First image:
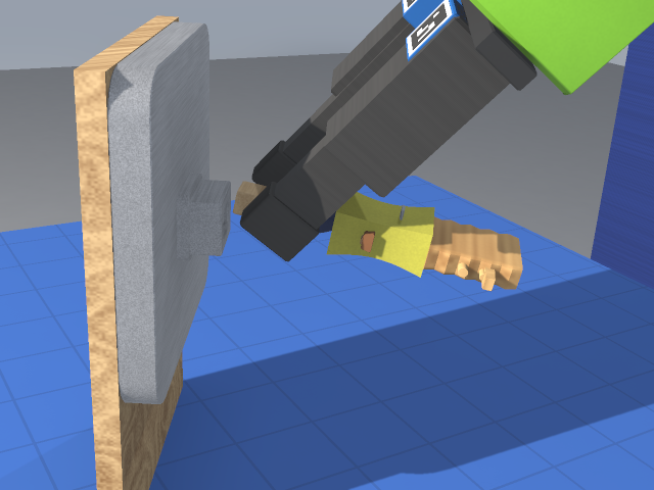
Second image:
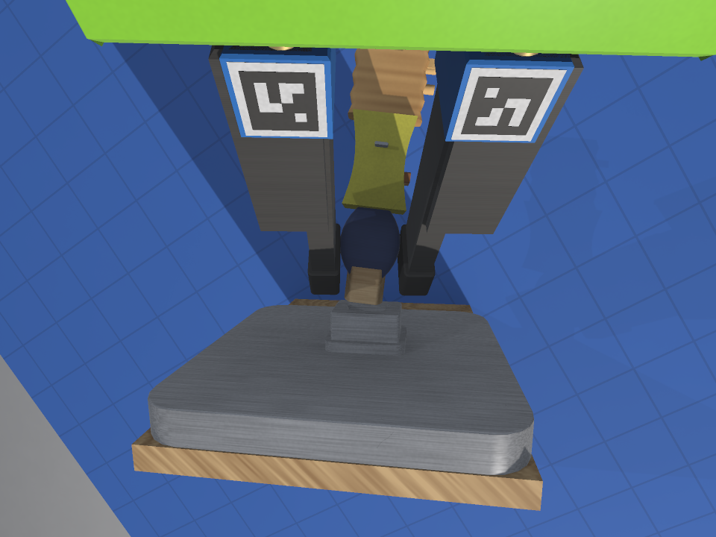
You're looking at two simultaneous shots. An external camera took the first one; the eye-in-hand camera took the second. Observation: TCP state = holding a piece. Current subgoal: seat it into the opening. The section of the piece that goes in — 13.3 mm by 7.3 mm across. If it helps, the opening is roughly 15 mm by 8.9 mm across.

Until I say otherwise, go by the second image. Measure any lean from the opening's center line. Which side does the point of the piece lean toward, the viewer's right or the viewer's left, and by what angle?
The viewer's left, 7°
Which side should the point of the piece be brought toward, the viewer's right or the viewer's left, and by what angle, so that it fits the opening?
The viewer's right, 7°
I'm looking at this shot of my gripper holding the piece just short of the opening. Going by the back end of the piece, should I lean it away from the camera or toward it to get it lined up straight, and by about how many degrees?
Toward the camera, 8°
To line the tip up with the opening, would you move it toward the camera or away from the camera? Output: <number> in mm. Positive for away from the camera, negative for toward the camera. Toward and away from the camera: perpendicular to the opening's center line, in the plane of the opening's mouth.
7.3
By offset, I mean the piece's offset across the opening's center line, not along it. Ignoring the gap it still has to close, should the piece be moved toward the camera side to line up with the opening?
No
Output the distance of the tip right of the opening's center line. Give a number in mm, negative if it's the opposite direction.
-1.5
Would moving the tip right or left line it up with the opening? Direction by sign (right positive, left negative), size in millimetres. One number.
1.5
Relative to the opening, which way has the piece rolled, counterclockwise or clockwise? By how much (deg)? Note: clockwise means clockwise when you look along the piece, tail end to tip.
counterclockwise, 6°
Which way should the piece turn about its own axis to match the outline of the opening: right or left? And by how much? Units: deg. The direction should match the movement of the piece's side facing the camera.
left, 6°
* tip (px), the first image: (238, 195)
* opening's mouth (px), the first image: (226, 217)
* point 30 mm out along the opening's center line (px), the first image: (319, 222)
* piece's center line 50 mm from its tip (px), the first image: (391, 232)
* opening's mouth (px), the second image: (367, 306)
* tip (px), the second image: (362, 302)
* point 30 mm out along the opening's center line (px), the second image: (367, 223)
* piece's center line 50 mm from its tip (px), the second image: (380, 155)
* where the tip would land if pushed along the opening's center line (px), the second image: (362, 312)
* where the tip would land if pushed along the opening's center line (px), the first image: (226, 195)
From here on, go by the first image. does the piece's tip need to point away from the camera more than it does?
no
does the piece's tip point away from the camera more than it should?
yes
